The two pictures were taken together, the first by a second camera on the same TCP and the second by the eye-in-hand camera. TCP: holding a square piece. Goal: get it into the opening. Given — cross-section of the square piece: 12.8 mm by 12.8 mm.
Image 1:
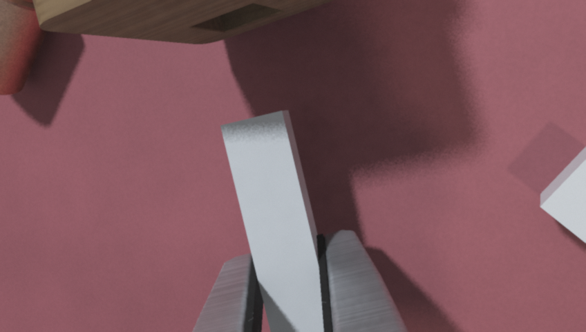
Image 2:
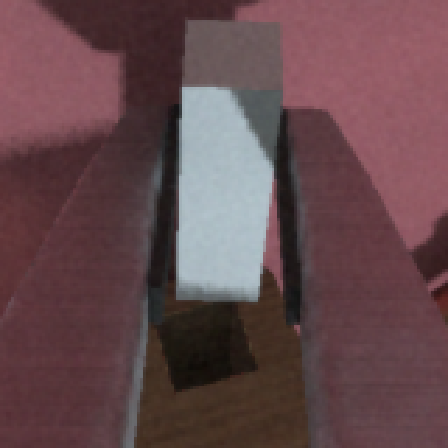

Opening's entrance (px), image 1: [237, 19]
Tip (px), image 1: [255, 117]
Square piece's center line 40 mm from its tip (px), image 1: [299, 299]
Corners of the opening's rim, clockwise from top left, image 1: [189, 27], [252, 3], [283, 11], [225, 32]
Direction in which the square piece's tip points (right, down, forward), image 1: [-0.23, -0.97, -0.06]
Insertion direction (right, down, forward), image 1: [-0.25, -0.97, -0.03]
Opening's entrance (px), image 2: [204, 343]
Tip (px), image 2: [218, 266]
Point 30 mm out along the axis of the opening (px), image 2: [206, 244]
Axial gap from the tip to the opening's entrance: 20.3 mm
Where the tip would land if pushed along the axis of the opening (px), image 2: [216, 330]
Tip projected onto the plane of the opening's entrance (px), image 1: [231, 23]
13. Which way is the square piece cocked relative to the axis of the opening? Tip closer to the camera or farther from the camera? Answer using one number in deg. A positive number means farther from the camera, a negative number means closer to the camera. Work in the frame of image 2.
-2
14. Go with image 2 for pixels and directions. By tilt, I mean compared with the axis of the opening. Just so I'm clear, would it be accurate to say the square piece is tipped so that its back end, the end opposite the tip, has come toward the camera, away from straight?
No
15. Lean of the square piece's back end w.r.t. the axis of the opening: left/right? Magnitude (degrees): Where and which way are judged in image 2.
Right, 1°
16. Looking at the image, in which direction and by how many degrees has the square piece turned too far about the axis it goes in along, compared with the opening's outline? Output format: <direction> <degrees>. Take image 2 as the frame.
clockwise 18
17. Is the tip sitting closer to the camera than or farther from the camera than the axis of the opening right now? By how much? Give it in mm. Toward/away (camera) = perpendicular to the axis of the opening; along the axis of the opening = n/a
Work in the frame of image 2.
Farther, 2.5 mm
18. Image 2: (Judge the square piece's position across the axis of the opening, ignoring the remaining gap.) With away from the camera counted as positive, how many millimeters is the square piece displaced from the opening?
2.5 mm
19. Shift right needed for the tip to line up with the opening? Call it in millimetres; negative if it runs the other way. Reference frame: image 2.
-1.9
